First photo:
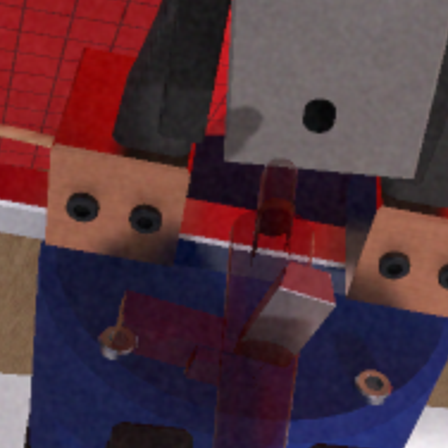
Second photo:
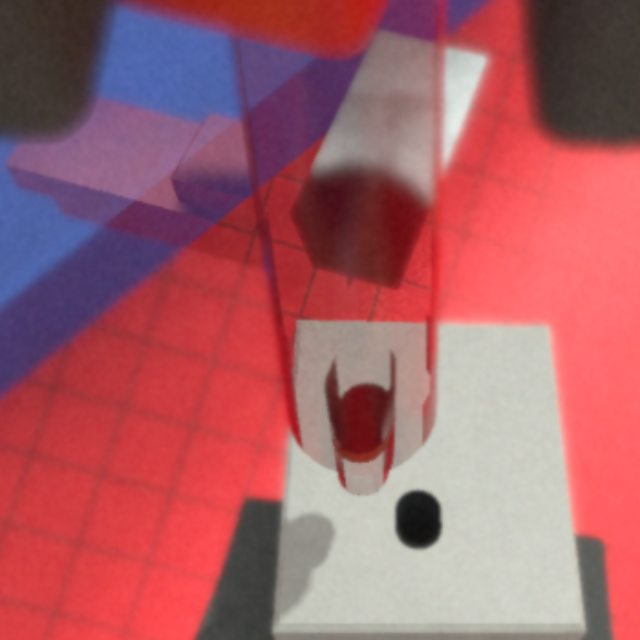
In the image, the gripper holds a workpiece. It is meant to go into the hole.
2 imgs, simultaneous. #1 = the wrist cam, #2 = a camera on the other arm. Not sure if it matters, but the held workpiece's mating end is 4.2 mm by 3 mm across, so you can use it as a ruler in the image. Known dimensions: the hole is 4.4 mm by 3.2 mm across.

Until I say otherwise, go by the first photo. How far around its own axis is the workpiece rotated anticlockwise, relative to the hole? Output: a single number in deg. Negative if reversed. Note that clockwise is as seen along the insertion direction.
-17.6

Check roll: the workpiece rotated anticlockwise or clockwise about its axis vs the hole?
Clockwise

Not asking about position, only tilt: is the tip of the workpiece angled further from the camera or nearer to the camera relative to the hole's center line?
Nearer

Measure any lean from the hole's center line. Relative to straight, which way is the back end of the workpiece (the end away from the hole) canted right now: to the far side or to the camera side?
Far side

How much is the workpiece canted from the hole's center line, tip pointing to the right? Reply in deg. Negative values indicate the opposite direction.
1.2

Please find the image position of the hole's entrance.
[319, 116]

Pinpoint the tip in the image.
[279, 172]

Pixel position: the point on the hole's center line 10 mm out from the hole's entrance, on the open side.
[315, 186]

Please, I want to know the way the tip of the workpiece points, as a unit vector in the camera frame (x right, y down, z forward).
[0.09, -0.81, 0.58]

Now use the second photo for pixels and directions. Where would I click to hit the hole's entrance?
[418, 519]

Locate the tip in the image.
[366, 463]

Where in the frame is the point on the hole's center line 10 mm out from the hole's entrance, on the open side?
[426, 449]

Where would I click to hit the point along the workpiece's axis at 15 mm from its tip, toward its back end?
[357, 325]

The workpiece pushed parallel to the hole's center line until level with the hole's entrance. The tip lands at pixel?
[367, 521]

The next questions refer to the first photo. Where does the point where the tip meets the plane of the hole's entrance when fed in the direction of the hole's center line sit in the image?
[284, 114]

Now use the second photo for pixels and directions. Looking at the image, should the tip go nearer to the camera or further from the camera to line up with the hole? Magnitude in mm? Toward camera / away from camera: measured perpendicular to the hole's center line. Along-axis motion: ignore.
Further, 0.3 mm
